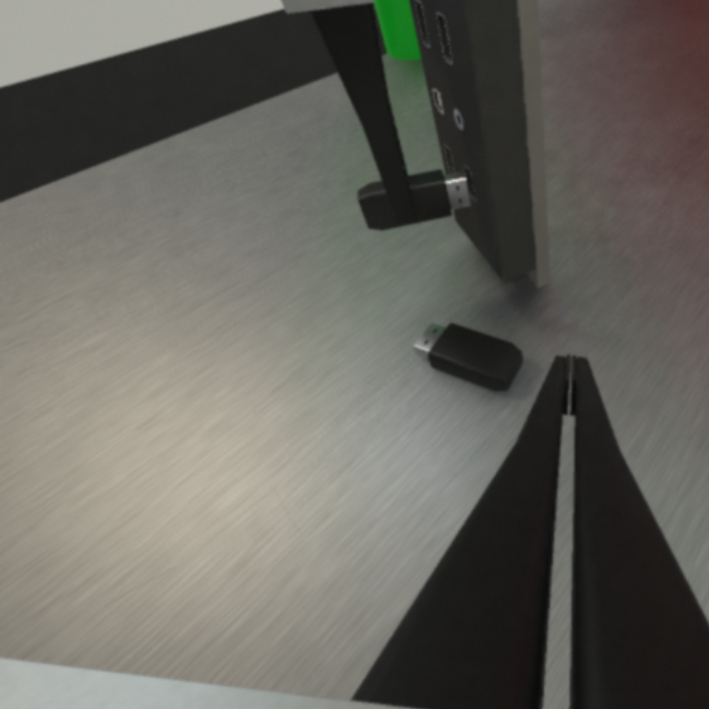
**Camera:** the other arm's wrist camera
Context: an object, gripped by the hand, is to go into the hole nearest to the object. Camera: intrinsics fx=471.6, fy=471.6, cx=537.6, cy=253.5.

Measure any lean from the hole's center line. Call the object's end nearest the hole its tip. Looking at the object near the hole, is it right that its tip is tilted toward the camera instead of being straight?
Yes

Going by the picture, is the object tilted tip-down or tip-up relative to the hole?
tip-down

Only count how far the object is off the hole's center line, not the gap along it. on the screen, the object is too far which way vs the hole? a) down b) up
a

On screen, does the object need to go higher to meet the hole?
Yes
